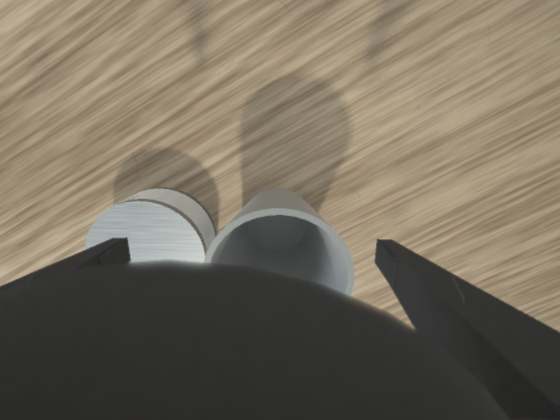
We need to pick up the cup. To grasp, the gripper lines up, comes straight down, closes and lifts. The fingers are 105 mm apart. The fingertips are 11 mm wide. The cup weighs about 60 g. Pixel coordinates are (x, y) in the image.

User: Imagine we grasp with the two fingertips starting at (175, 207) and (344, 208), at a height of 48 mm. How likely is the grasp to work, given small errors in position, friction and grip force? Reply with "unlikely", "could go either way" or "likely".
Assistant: could go either way
